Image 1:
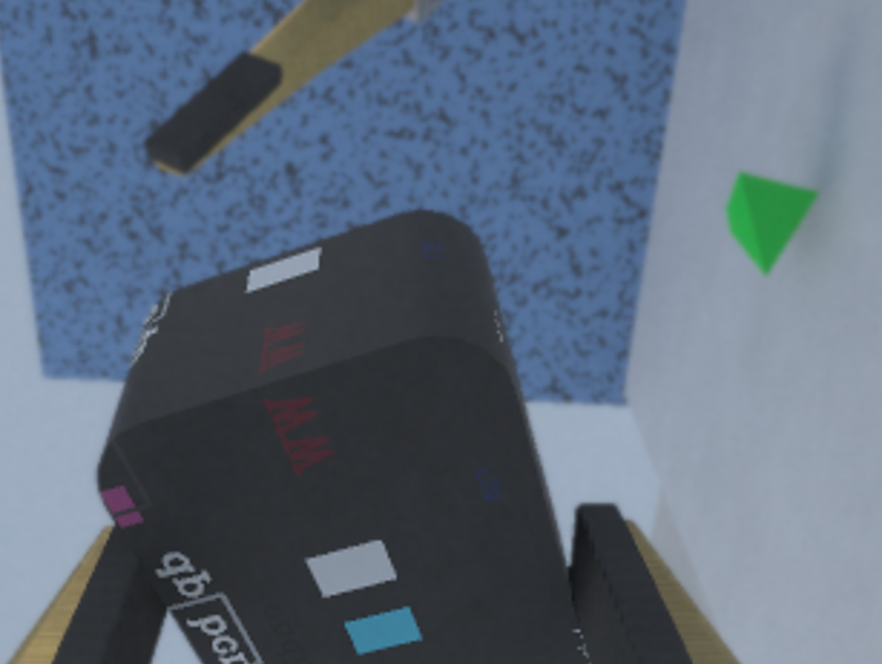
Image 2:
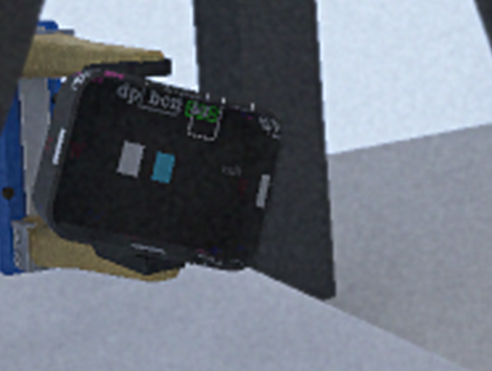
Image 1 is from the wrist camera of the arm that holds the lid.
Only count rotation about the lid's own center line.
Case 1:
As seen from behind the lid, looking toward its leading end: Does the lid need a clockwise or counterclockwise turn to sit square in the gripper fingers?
clockwise
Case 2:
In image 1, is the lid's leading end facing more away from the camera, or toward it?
away
